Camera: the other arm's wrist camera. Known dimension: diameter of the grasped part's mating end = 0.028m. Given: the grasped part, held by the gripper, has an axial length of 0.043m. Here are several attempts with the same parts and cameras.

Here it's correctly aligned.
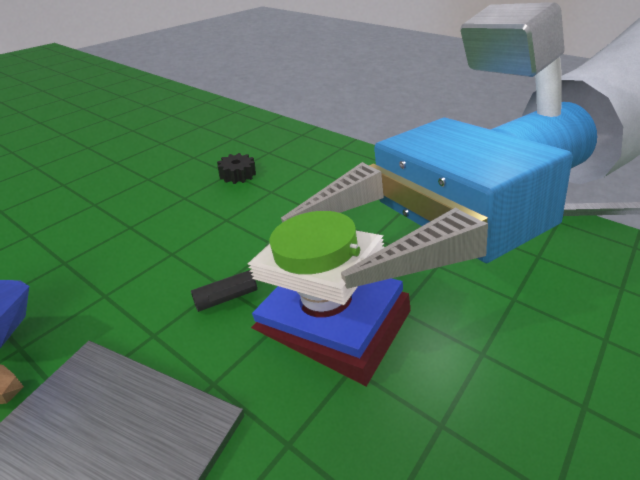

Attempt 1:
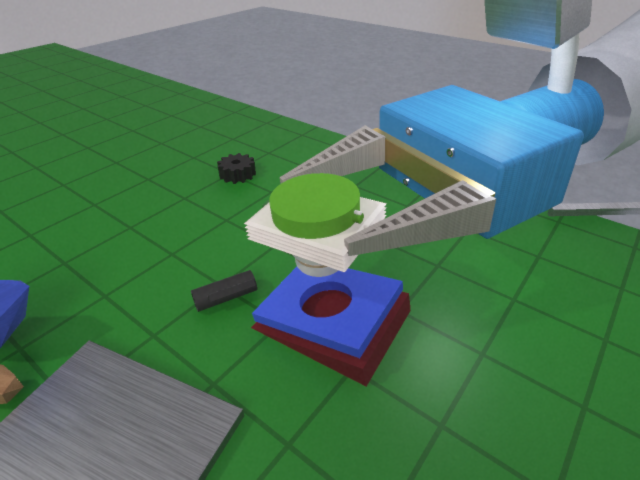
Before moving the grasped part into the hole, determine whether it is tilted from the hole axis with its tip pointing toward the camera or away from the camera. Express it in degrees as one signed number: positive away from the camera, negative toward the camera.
6
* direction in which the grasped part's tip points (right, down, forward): [0.07, 0.78, 0.62]

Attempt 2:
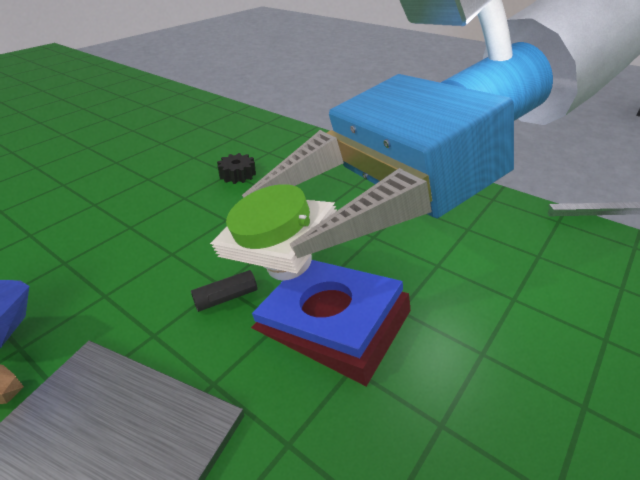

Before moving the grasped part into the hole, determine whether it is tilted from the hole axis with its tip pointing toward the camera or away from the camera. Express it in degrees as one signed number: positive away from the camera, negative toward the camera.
4
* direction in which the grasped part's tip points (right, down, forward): [0.28, 0.75, 0.60]

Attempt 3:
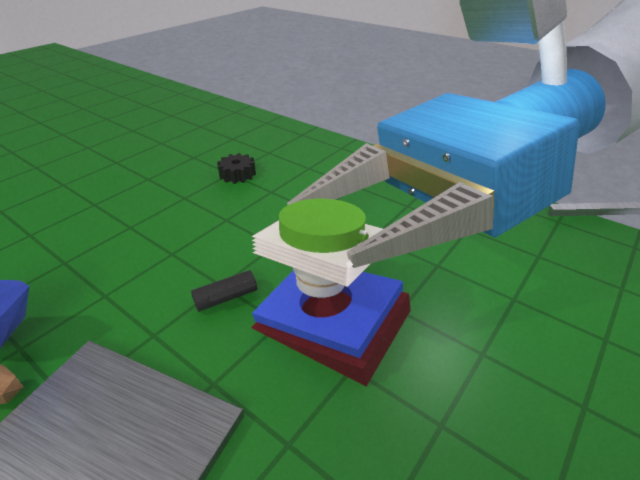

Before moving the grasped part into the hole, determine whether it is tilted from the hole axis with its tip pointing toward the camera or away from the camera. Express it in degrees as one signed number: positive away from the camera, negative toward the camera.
-4
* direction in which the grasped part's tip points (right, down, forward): [-0.02, 0.88, 0.47]

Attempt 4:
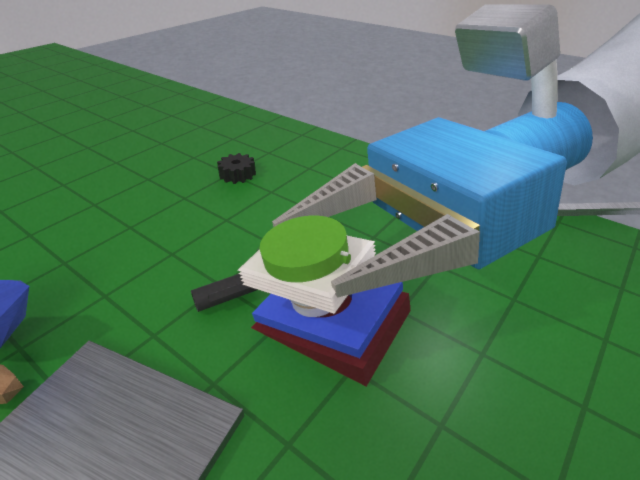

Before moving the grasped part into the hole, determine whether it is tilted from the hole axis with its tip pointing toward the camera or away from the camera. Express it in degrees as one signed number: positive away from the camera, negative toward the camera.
2
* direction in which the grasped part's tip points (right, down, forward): [0.16, 0.81, 0.57]

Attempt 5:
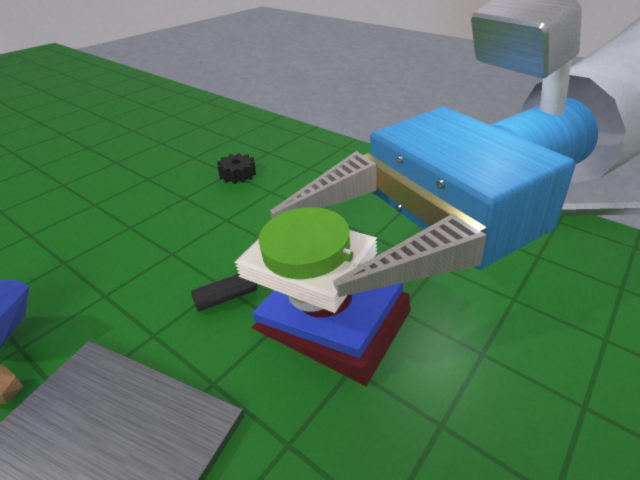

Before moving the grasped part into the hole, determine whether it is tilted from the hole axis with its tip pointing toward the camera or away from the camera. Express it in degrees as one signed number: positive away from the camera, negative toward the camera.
6
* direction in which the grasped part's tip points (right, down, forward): [0.10, 0.77, 0.63]

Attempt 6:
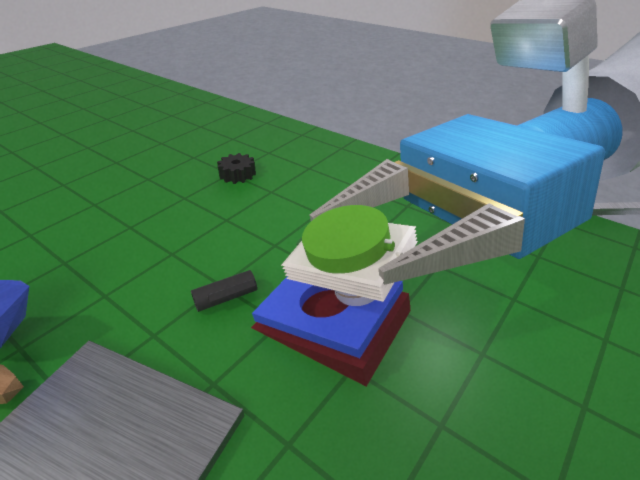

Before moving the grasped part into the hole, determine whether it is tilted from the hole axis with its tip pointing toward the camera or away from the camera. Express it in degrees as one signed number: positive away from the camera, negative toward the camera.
3
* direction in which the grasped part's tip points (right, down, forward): [0.24, 0.78, 0.58]

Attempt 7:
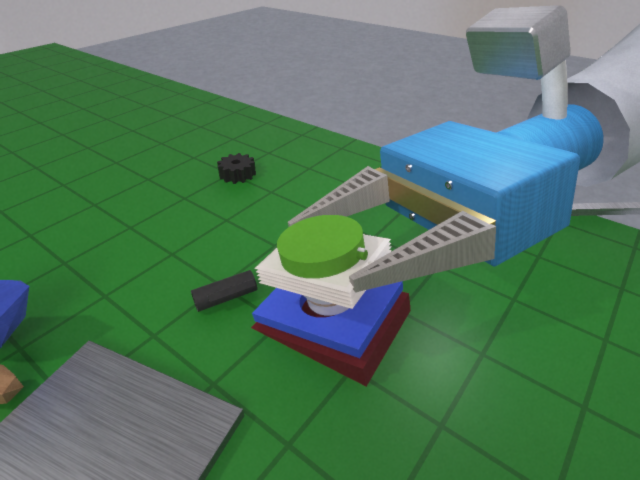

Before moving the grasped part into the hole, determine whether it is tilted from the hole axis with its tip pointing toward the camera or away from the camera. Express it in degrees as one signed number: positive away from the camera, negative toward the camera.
-1
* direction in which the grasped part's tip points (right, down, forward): [0.17, 0.83, 0.53]
